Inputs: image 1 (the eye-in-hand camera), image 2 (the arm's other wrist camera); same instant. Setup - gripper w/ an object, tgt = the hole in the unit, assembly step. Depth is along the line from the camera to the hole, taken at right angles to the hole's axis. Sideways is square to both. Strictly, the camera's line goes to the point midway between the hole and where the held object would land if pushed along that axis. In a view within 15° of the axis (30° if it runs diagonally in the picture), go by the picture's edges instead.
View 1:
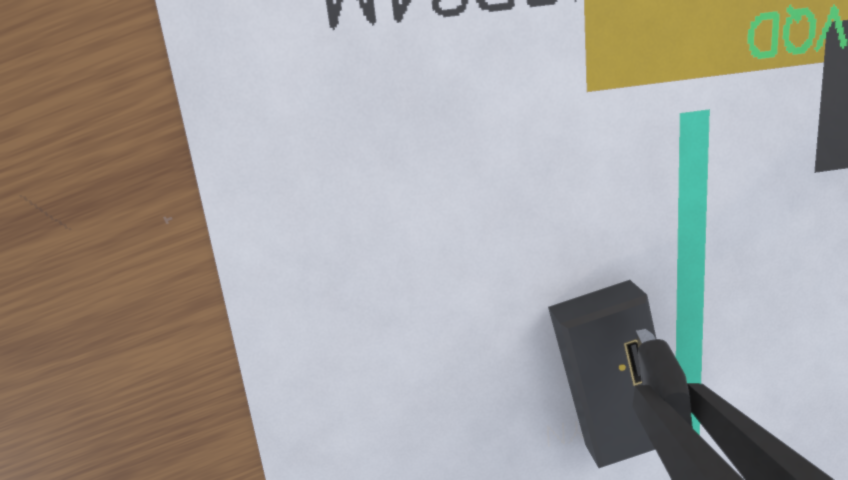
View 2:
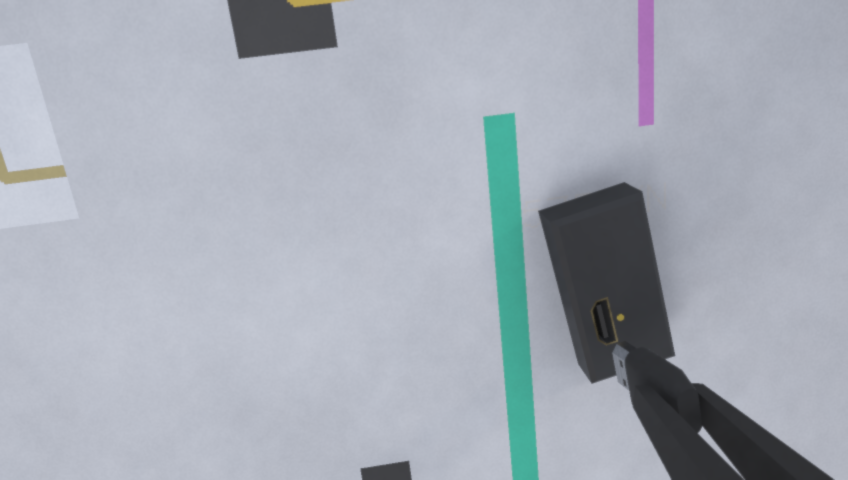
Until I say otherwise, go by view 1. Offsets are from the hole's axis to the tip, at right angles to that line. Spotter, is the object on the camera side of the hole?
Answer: Yes
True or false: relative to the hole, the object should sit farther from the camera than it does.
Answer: True
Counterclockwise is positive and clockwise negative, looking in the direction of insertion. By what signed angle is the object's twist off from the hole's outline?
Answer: -4°
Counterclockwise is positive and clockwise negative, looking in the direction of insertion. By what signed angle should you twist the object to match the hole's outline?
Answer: +4°
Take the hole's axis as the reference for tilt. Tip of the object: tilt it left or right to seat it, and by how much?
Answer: Left by 10°
